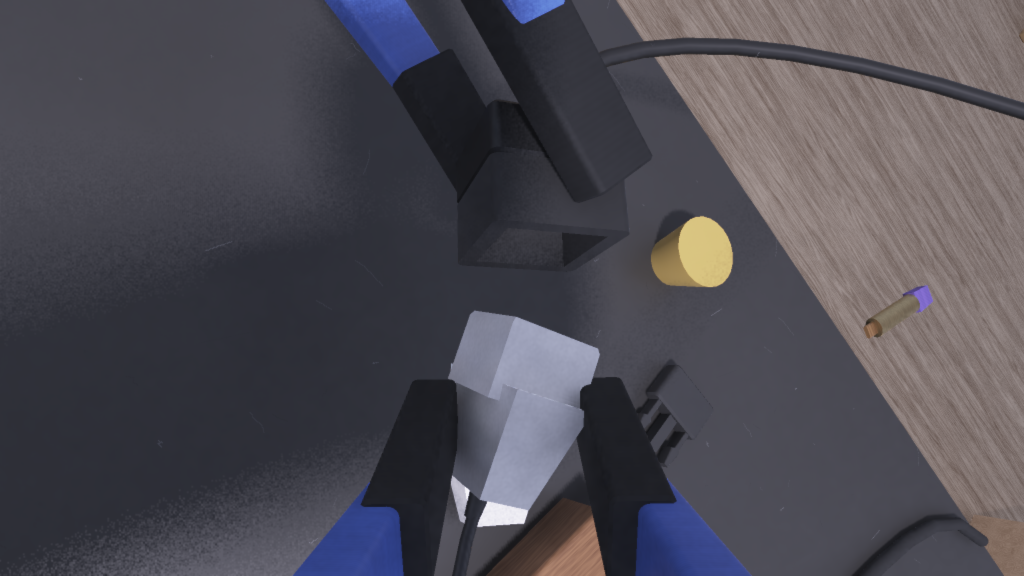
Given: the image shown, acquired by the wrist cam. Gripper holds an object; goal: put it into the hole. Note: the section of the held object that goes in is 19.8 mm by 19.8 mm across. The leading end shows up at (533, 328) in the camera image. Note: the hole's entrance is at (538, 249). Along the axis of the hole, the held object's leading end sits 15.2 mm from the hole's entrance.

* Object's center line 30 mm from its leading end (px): (485, 477)
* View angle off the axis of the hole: 72 degrees
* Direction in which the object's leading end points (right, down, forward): [0.32, -0.94, 0.14]
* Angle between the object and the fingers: 69 degrees
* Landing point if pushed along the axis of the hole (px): (530, 256)
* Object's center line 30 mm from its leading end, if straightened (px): (542, 487)

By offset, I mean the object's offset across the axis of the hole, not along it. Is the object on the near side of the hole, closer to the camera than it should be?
No

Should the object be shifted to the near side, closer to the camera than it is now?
Yes

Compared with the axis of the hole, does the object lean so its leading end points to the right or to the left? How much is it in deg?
Right, 21 degrees

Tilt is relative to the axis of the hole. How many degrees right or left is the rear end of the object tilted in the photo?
21° left.

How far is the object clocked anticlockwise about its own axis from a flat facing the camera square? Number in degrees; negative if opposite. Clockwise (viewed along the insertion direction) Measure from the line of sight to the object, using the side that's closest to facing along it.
-29

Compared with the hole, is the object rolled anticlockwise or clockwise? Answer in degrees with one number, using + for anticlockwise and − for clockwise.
-10

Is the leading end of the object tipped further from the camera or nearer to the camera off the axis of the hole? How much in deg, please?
Nearer, 5 degrees

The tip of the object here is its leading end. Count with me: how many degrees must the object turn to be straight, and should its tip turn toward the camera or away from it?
5 degrees, away from the camera.

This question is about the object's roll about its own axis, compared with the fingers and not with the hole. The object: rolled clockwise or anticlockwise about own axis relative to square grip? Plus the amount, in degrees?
Clockwise, 29 degrees
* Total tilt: 22 degrees
